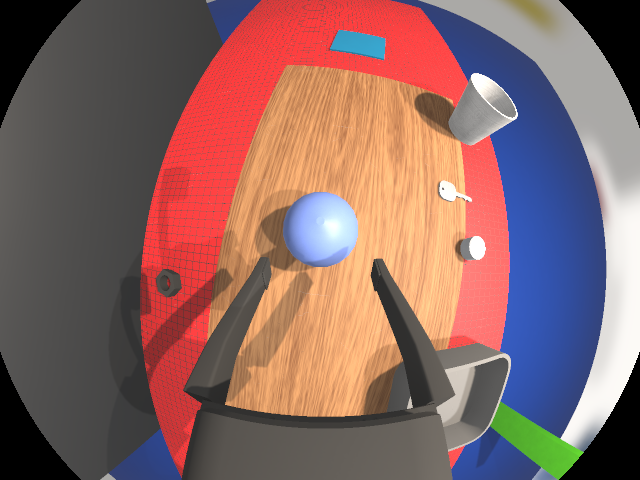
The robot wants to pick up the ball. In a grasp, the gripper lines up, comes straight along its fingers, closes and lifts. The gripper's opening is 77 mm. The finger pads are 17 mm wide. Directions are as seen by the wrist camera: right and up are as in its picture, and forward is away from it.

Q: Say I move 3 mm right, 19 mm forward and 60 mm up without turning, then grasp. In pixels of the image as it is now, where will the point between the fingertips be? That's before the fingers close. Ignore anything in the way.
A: [324, 192]

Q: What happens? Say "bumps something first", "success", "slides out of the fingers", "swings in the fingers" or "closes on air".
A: slides out of the fingers

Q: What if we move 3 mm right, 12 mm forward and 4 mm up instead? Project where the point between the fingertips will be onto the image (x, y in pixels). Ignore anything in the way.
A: [324, 260]

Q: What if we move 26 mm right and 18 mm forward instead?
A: [352, 264]

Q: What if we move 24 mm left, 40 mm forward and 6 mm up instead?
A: [295, 255]

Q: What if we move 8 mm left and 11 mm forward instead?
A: [311, 265]
